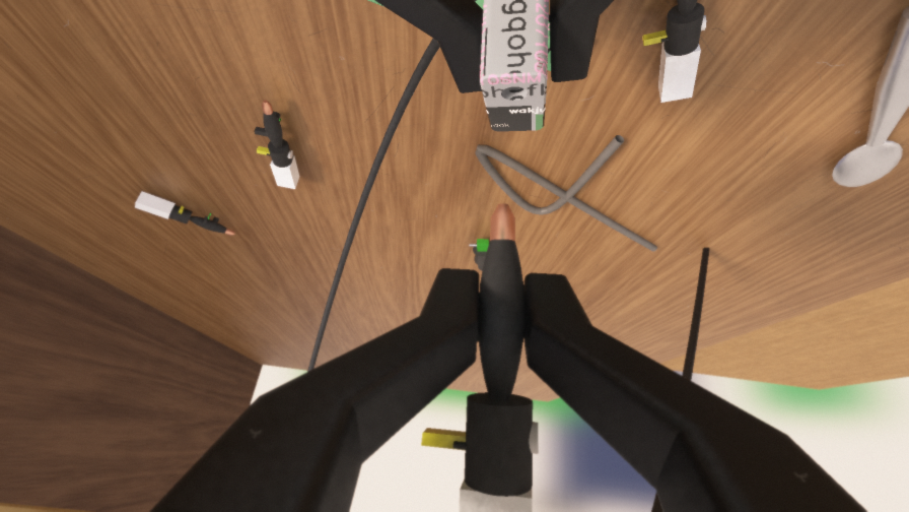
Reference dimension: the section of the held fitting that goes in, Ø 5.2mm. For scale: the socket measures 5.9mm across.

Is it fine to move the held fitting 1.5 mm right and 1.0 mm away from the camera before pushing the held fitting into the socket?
Yes. It's already straight, so go ahead.

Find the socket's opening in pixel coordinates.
[514, 93]

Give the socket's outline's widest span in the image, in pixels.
27 px

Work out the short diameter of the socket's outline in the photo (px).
13 px

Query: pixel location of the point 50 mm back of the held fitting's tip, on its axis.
[498, 460]

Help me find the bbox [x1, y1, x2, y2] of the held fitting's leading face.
[497, 203, 508, 206]

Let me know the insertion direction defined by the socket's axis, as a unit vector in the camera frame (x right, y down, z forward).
[0.06, -0.99, 0.15]

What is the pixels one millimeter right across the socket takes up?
4.5

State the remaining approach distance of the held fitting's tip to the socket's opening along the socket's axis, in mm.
25.7 mm
